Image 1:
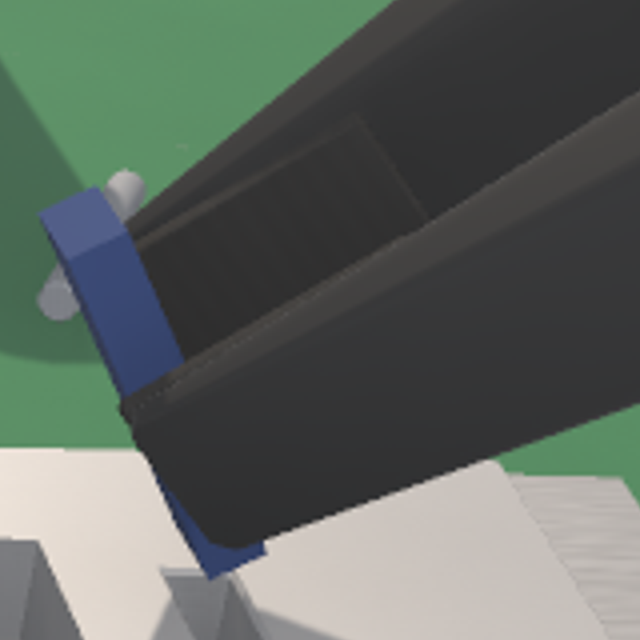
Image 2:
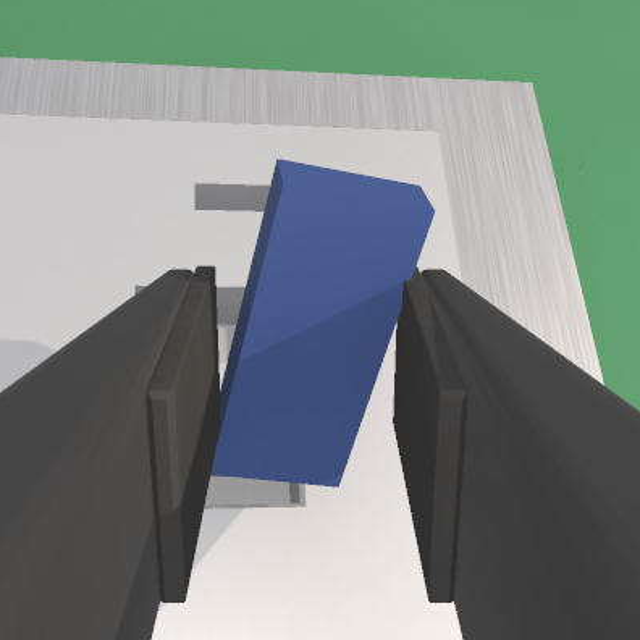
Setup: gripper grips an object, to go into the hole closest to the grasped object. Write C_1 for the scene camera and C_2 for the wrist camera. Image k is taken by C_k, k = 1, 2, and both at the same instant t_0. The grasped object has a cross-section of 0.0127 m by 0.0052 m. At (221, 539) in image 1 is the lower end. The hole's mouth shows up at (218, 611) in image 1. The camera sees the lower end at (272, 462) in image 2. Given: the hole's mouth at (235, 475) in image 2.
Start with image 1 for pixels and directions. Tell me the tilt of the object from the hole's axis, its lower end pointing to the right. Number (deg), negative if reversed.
32

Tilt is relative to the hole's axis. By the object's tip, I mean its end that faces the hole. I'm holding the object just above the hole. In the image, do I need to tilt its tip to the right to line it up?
No

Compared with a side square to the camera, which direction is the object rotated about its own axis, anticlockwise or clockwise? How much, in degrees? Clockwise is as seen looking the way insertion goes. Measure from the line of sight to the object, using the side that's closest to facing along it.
3° anticlockwise

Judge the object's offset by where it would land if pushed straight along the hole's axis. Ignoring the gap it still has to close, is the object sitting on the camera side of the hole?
No

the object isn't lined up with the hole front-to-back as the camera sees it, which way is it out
back, away from the camera
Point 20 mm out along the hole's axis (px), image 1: (265, 393)
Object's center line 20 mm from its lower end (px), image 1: (129, 330)
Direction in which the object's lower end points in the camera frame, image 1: [0.43, 0.81, 0.40]
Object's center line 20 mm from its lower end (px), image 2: (324, 289)
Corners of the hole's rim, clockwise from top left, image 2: (171, 449), (298, 448), (300, 501), (170, 504)
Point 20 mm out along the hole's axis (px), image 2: (247, 402)
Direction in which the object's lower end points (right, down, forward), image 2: [-0.24, 0.85, 0.47]
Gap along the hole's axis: 5 mm
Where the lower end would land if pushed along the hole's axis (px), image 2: (268, 477)
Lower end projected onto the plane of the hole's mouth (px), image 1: (210, 590)

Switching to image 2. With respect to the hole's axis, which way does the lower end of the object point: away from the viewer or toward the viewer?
Toward

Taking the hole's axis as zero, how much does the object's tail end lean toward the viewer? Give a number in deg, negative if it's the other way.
-32
